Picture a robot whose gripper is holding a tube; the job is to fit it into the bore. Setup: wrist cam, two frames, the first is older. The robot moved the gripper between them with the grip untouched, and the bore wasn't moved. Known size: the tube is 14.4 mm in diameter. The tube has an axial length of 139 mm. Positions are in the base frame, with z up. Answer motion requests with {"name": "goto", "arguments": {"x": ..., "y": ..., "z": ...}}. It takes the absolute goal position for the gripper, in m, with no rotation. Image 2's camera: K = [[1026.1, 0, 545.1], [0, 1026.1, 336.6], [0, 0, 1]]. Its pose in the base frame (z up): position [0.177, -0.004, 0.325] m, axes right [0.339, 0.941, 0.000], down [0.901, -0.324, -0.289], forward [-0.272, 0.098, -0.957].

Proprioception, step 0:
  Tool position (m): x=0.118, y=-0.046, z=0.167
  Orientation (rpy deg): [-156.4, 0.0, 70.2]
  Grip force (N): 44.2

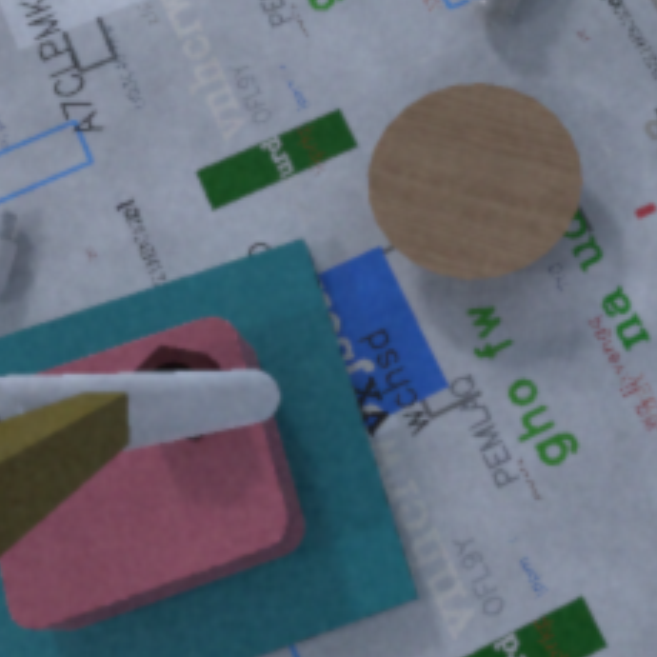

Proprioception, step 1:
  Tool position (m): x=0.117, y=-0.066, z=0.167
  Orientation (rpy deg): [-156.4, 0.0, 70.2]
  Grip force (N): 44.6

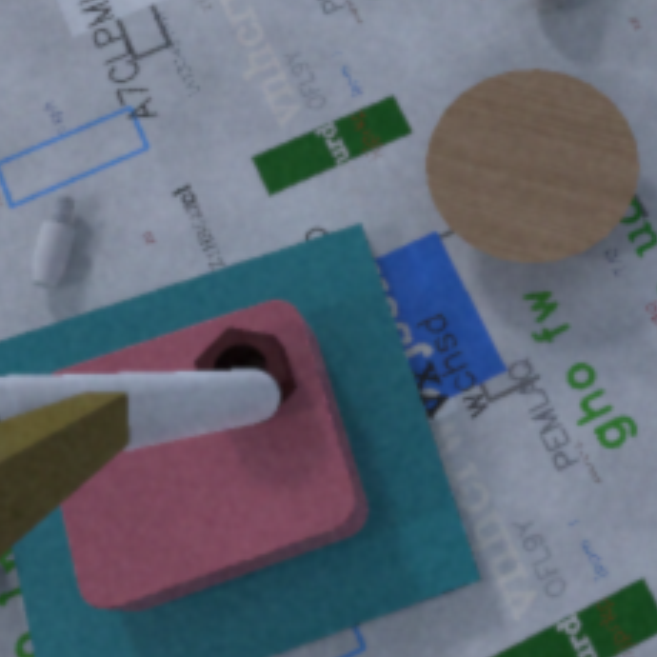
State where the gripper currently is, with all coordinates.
x=0.117, y=-0.066, z=0.167

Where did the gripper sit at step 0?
x=0.118, y=-0.046, z=0.167

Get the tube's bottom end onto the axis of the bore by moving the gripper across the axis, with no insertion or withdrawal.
{"name": "goto", "arguments": {"x": 0.105, "y": -0.069, "z": 0.167}}

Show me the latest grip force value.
44.6 N

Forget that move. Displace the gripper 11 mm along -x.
{"name": "goto", "arguments": {"x": 0.106, "y": -0.066, "z": 0.167}}
